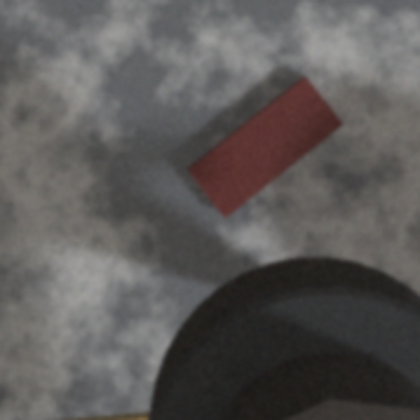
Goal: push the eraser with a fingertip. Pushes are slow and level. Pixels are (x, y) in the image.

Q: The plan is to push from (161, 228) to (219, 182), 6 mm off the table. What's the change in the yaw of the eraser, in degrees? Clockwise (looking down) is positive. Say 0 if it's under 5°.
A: 0
